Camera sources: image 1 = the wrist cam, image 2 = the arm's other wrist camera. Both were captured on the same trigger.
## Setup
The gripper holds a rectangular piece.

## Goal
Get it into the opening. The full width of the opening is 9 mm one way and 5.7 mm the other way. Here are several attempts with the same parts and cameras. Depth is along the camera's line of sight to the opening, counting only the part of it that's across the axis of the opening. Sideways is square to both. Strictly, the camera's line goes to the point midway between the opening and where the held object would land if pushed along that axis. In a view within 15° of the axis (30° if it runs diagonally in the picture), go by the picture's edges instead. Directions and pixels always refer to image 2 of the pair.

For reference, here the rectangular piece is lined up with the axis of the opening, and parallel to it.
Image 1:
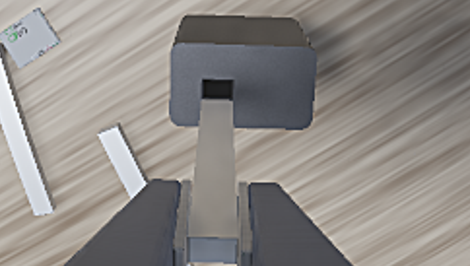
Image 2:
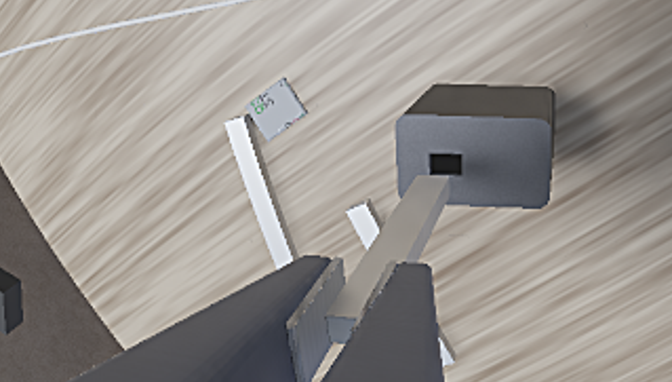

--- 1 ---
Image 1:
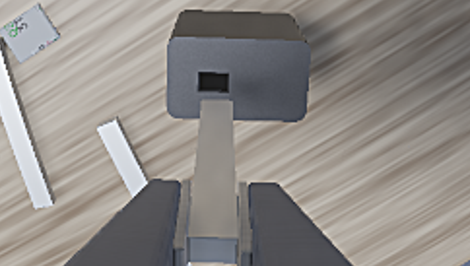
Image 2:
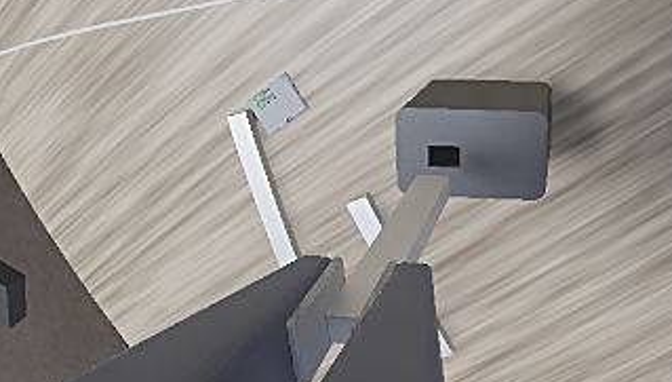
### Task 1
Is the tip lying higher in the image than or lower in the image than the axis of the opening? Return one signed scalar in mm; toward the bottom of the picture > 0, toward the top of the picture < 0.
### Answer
0.9
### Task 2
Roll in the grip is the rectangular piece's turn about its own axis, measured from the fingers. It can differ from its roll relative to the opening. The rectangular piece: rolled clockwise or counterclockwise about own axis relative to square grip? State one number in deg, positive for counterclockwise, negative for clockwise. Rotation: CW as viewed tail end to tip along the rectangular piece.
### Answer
0
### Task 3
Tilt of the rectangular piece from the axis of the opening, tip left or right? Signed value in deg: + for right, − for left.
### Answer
0
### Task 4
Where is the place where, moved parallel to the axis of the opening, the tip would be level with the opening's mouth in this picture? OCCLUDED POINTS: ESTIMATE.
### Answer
x=448, y=159
